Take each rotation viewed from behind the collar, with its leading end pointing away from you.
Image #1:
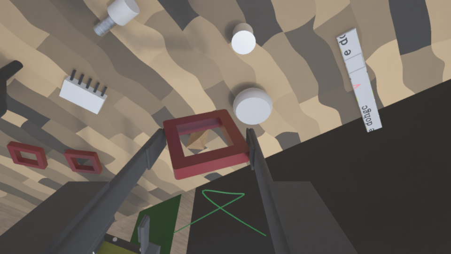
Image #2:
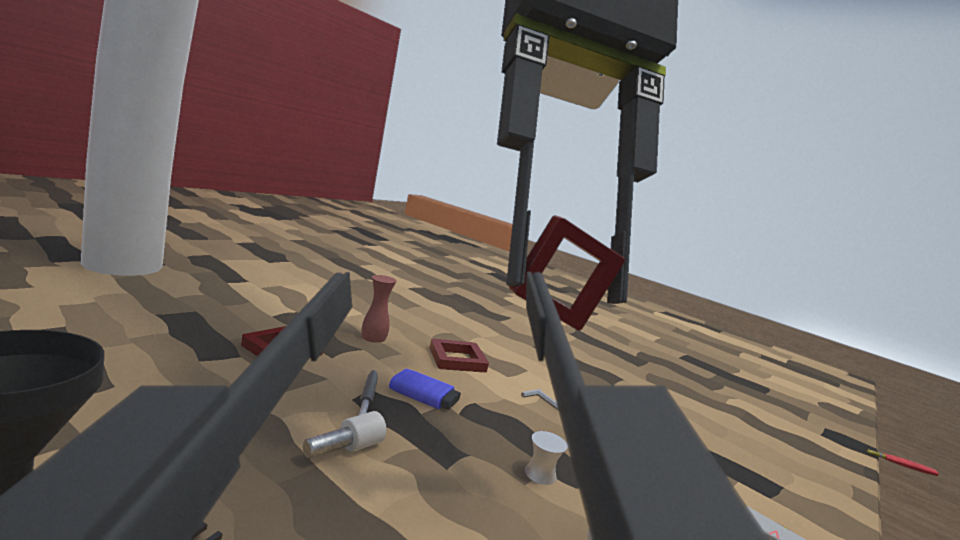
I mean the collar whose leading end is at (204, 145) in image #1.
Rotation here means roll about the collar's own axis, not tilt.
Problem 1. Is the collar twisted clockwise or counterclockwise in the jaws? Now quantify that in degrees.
19° counterclockwise
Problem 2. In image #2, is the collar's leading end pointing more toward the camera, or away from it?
toward
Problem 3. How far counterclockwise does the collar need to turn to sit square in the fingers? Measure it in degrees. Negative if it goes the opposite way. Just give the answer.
-19
